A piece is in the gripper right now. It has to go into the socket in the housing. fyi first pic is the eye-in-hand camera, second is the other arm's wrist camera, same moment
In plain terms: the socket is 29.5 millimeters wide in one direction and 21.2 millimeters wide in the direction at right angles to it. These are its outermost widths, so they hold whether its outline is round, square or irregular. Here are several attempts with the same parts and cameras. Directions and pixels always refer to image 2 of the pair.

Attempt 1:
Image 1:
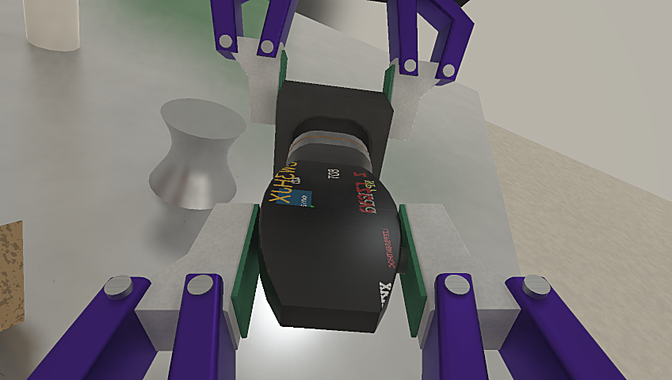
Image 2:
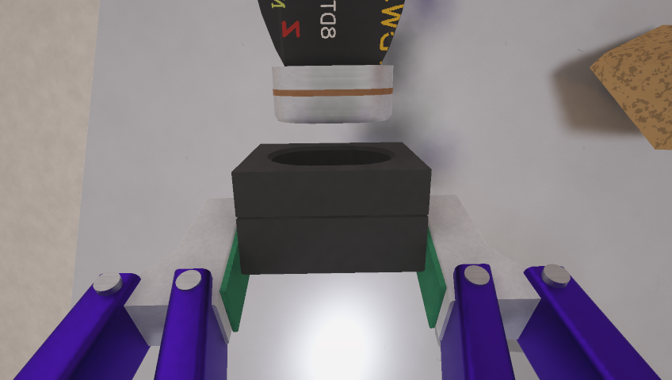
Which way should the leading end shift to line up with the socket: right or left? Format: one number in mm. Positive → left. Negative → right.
1
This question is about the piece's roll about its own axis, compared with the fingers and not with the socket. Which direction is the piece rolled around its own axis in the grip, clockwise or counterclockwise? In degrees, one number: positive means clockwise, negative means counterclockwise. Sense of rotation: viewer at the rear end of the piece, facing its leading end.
7
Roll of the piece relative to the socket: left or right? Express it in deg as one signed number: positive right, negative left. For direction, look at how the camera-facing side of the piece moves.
0
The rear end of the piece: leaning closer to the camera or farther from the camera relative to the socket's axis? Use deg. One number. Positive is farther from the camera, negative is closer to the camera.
0
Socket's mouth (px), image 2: x=331, y=154
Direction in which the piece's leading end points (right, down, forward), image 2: [0.01, 0.95, 0.30]

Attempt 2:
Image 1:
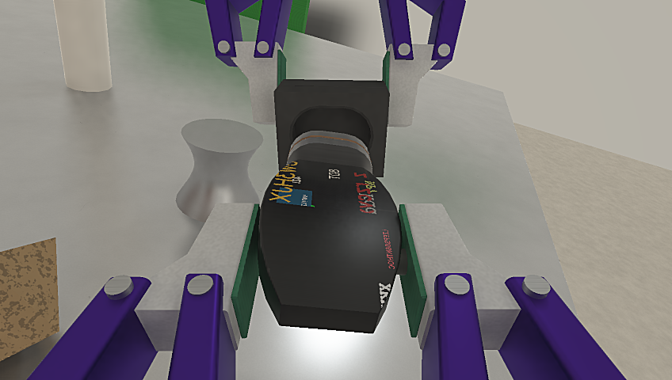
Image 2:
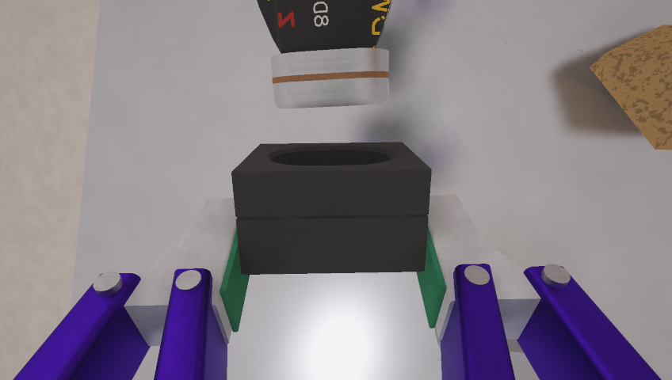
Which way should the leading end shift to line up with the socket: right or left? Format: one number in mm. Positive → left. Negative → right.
0
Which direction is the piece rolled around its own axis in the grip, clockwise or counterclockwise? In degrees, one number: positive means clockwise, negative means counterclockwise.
8
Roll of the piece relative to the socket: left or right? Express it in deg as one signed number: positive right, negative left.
-8
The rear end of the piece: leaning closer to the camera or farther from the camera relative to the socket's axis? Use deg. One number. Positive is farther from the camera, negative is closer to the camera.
3
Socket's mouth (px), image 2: x=331, y=154
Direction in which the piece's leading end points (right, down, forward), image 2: [0.05, 0.97, 0.25]

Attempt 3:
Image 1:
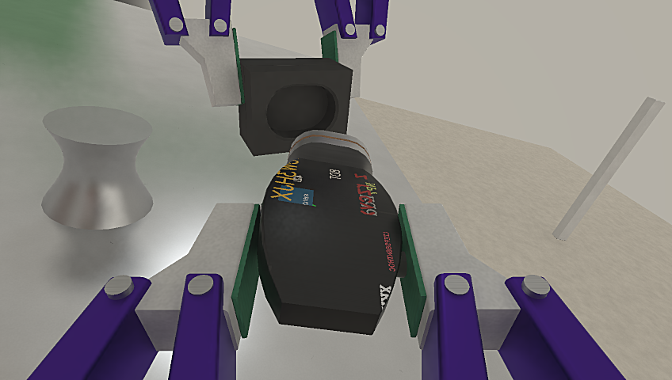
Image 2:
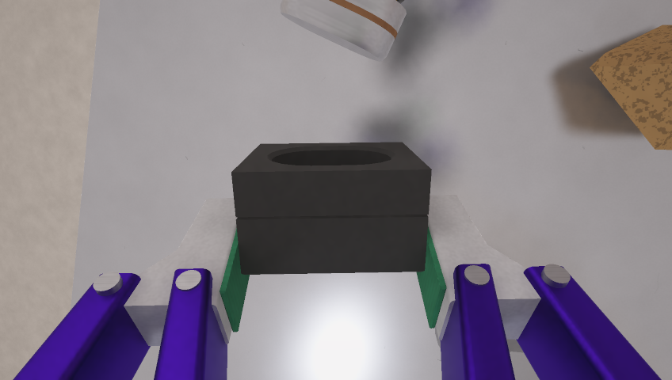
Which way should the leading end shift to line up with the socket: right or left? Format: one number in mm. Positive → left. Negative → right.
0
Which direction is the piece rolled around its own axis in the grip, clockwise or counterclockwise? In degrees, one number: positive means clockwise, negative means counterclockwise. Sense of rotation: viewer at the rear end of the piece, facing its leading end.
10
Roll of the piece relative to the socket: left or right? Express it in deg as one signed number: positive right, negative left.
-6
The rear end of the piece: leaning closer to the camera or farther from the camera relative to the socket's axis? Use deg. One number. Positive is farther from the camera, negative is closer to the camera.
0
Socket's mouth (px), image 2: x=331, y=154
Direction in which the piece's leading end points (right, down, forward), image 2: [-0.41, 0.87, 0.26]
